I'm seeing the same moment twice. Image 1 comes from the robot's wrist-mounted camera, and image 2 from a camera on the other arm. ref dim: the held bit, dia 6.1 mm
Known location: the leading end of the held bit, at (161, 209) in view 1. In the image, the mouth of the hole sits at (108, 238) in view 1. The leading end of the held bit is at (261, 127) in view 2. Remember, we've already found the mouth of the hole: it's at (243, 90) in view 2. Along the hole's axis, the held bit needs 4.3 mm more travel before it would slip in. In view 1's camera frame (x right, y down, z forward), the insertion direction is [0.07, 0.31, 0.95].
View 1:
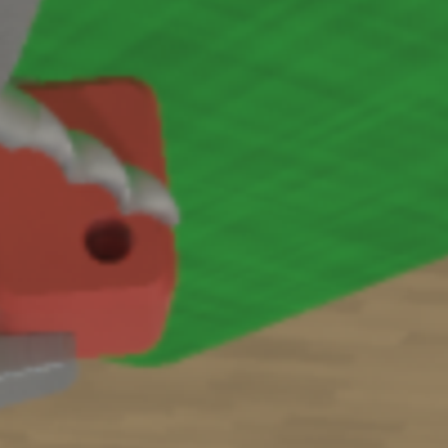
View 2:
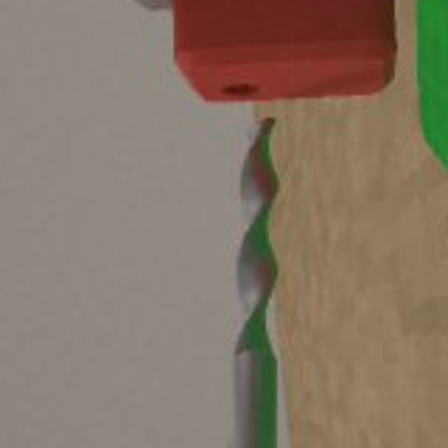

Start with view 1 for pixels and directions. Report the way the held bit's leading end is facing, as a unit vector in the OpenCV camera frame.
[0.51, 0.23, 0.83]

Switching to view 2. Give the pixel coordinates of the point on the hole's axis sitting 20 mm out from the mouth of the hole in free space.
(246, 220)

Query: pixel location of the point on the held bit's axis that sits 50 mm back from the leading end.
(253, 430)

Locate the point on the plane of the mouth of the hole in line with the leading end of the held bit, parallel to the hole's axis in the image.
(260, 100)

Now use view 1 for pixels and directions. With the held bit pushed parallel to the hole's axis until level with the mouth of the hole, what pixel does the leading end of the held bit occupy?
(159, 219)

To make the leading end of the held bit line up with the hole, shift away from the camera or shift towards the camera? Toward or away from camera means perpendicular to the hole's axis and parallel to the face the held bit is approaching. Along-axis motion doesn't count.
towards

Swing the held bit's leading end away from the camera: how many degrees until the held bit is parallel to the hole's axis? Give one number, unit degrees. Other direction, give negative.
-8

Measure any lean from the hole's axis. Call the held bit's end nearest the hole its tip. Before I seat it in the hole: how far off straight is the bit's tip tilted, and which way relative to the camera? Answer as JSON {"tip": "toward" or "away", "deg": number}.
{"tip": "away", "deg": 8}

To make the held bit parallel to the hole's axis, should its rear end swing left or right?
right

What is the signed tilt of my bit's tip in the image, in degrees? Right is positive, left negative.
26°

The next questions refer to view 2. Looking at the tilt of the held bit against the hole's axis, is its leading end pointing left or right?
right

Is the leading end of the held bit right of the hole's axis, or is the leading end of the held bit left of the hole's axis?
right

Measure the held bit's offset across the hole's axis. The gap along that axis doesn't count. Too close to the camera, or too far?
Too far.
